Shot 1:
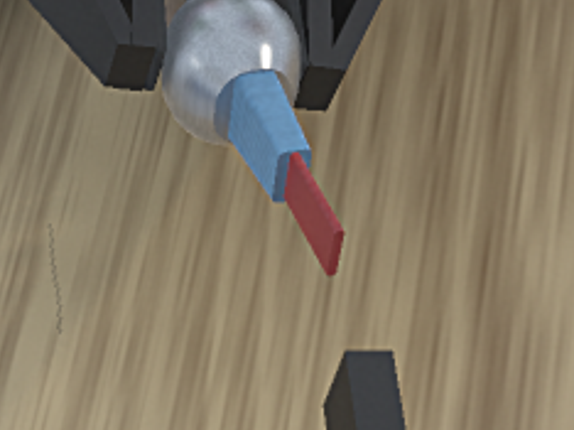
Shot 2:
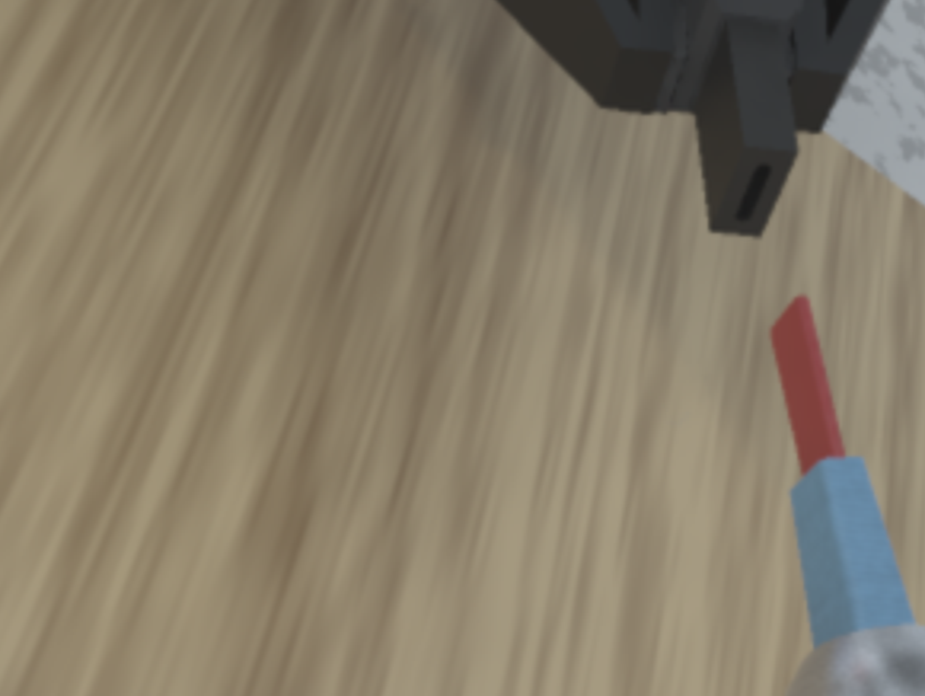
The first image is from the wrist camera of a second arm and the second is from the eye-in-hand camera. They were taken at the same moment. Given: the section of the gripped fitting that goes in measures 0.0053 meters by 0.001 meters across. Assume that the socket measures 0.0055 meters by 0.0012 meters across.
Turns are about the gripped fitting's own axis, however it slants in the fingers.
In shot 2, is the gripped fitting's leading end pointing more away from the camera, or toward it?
away

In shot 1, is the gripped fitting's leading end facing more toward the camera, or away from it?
toward

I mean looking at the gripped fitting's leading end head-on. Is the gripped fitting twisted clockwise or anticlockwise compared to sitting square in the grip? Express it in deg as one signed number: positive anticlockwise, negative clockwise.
10

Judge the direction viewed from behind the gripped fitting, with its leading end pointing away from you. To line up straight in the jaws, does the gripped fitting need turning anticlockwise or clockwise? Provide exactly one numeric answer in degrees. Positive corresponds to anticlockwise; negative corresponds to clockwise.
10
